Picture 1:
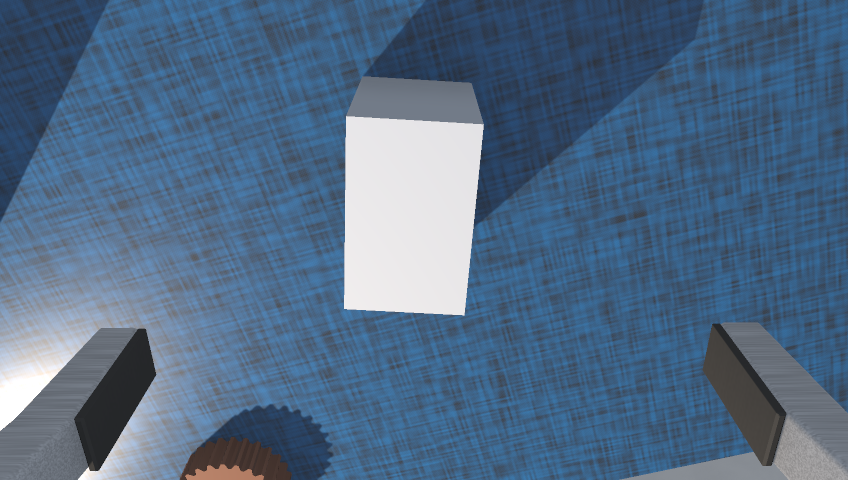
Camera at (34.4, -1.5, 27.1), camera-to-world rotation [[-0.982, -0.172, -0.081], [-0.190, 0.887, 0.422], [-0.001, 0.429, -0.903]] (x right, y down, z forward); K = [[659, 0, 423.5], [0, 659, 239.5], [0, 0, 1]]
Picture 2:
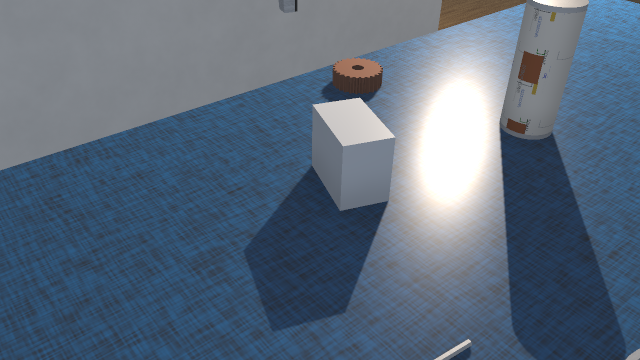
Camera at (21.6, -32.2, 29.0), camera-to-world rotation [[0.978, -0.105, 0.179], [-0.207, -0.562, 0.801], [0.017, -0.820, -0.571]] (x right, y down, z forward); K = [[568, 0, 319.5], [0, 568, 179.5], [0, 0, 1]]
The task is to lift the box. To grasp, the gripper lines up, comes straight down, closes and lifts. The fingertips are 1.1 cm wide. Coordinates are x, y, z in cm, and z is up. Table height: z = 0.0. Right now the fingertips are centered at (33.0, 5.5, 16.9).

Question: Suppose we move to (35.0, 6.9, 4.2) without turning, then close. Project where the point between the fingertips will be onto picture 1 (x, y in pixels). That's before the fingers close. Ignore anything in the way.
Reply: (364, 173)

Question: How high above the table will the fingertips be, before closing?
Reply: 4.2 cm

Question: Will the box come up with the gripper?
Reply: Yes.
